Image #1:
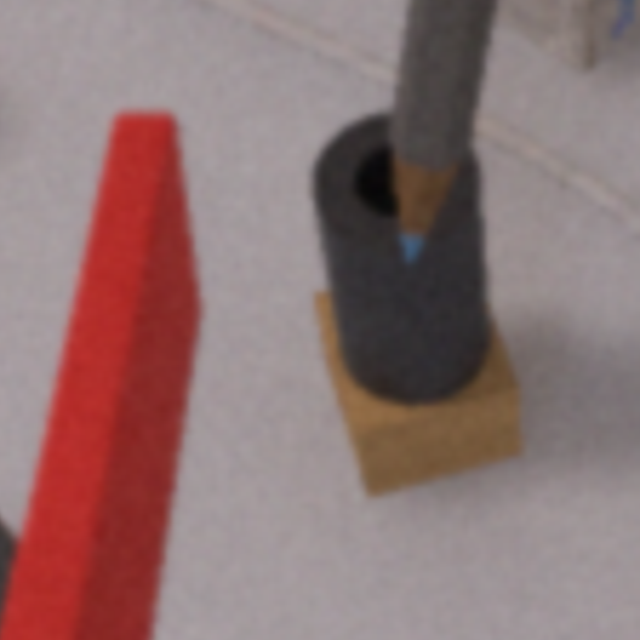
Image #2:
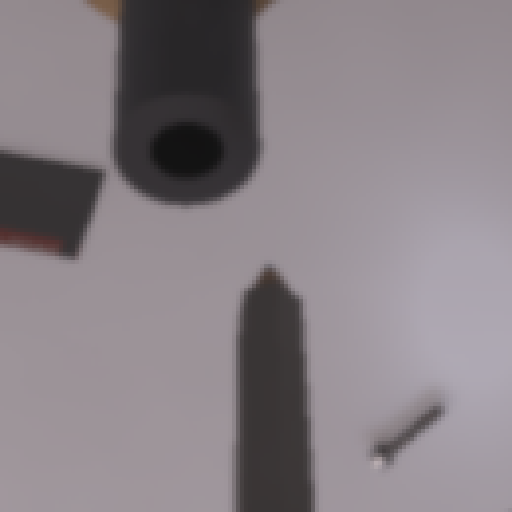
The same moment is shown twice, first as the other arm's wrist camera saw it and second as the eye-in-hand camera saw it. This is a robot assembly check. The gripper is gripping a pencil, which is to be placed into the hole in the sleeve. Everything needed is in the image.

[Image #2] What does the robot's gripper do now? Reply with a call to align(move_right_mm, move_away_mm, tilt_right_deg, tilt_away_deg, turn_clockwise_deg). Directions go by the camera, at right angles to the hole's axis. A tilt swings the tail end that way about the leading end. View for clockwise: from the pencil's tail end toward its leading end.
align(-11.8, -13.9, 1, 21, 0)
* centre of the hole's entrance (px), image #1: (396, 180)
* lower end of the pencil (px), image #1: (410, 257)
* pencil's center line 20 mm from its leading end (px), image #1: (432, 124)
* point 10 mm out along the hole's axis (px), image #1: (391, 136)
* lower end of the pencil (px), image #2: (269, 266)
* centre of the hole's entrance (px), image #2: (186, 151)
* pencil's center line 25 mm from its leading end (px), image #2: (270, 333)
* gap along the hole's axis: 10.7 mm
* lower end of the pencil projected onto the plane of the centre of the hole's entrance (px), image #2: (267, 218)
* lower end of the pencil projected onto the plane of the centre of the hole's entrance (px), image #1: (415, 302)
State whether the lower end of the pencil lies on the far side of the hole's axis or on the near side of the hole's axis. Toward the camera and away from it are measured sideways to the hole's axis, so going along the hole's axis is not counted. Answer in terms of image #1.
near side
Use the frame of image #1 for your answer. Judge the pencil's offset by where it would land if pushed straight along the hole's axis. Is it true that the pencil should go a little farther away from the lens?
Yes
